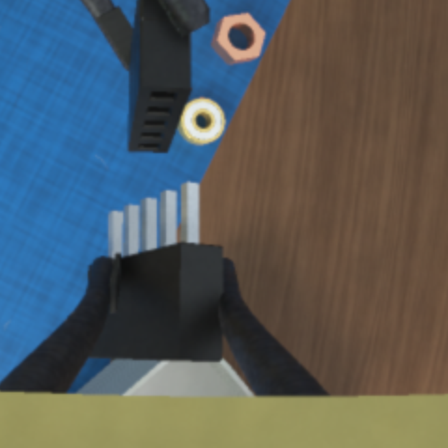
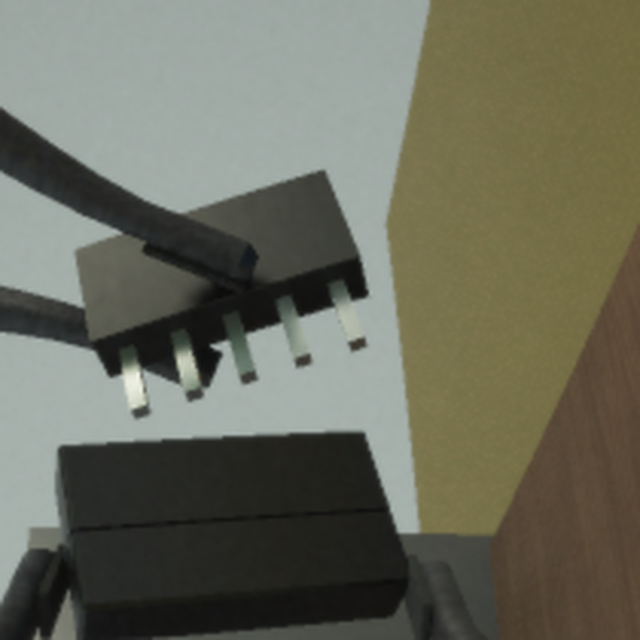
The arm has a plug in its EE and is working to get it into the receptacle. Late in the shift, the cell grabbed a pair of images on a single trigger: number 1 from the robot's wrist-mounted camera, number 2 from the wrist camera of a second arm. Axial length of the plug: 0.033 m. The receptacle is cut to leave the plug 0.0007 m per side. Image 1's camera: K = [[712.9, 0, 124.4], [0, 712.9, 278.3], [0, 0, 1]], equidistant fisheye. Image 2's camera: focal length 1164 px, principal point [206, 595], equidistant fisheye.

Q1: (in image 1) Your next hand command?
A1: Turn the plug 24 degrees anticlockwise, as seen from its tail end. Shift the plug 1.1 mm to the right and 7.9 mm toward the viewer. Then push it straight in.
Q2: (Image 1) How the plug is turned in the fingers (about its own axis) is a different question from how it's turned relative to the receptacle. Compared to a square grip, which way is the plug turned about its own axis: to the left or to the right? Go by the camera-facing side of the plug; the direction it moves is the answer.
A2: Right
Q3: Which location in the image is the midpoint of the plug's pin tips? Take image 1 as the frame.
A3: [149, 199]
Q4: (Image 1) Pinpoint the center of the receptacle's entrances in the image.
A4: [155, 124]
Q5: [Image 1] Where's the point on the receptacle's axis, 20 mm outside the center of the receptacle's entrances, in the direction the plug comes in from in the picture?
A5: [154, 222]
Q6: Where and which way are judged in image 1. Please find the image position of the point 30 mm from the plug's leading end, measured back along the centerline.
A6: [147, 345]
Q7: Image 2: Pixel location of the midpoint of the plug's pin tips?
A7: [248, 377]
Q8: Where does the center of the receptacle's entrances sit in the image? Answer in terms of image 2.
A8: [211, 458]
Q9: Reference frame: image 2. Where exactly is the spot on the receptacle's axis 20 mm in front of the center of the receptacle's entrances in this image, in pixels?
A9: [184, 349]
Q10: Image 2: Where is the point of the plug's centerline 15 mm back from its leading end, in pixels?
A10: [227, 303]
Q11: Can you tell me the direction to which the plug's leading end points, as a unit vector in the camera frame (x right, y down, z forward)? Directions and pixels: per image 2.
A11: [0.19, 0.84, -0.50]
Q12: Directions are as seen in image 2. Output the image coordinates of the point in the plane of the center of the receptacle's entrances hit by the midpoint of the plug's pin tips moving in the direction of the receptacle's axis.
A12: [270, 453]
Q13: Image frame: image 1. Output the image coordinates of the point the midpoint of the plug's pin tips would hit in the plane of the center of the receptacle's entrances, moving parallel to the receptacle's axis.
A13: [149, 136]
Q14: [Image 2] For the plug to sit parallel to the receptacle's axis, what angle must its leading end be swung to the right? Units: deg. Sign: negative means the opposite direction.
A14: 0
